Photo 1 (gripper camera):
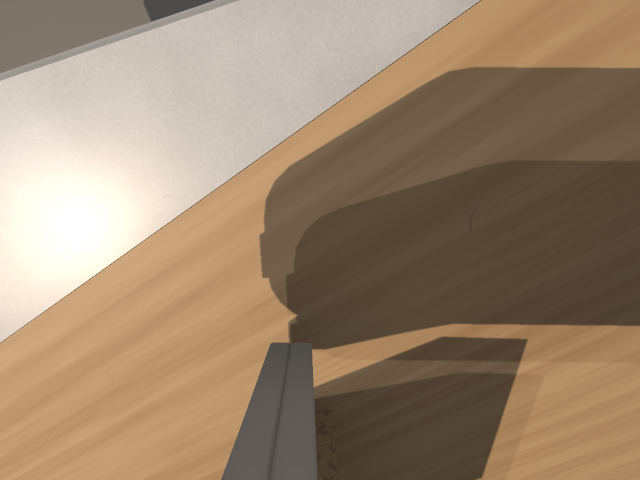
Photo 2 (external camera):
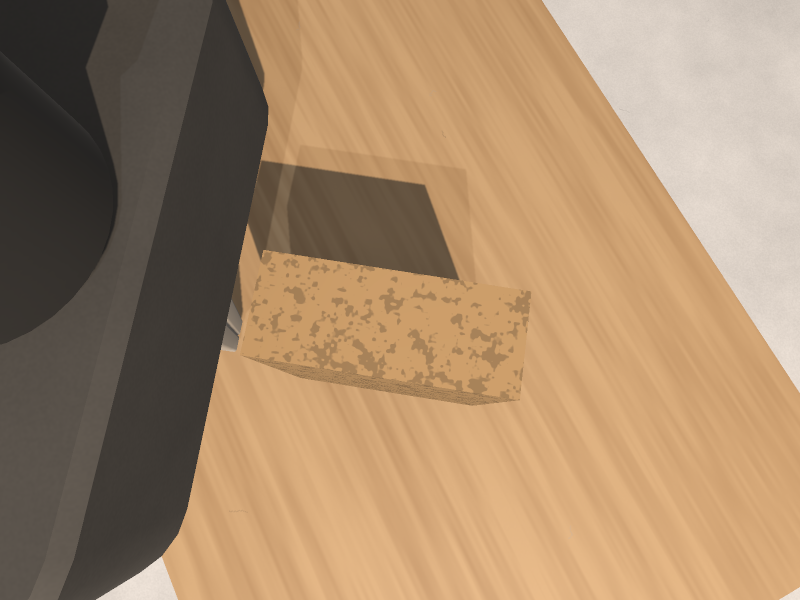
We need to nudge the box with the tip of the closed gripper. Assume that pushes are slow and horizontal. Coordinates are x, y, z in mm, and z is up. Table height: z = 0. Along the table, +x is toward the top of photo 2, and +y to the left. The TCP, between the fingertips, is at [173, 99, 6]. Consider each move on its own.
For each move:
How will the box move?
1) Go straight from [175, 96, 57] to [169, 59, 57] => It slides along with almost no turn.
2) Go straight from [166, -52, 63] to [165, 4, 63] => It slides along with almost no turn.
